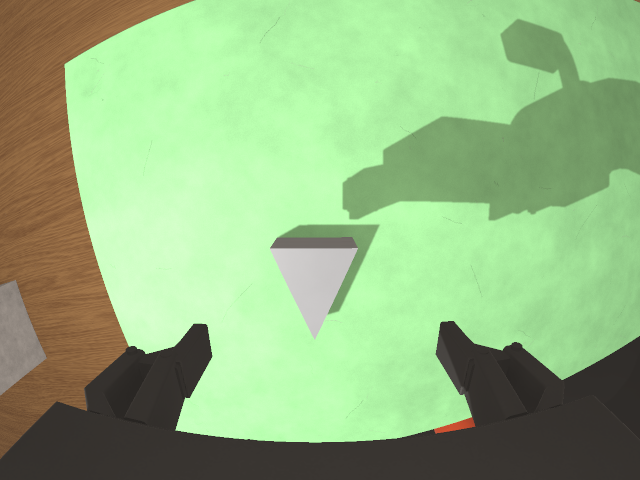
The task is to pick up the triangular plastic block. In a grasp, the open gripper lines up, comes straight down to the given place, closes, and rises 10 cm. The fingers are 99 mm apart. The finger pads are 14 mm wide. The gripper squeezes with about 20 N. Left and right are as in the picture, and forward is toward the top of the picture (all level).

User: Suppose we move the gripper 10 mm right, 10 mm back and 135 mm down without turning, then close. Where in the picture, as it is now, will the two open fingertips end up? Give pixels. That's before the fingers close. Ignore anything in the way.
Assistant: (274, 271) and (392, 270)

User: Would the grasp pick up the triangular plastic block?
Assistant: Yes.

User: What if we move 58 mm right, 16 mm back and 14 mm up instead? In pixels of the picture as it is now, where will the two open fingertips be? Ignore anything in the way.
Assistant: (346, 395) and (547, 368)

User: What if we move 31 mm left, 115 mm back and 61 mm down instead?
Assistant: (219, 425) and (347, 430)

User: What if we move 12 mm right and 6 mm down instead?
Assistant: (240, 336) and (457, 330)

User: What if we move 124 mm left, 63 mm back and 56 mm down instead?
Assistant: (99, 361) and (213, 377)

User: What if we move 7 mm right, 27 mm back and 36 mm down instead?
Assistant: (247, 352) and (421, 349)

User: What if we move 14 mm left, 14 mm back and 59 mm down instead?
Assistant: (220, 313) and (380, 314)

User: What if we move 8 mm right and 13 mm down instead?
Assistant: (233, 328) and (443, 324)

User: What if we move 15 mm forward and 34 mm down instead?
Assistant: (227, 284) and (419, 282)
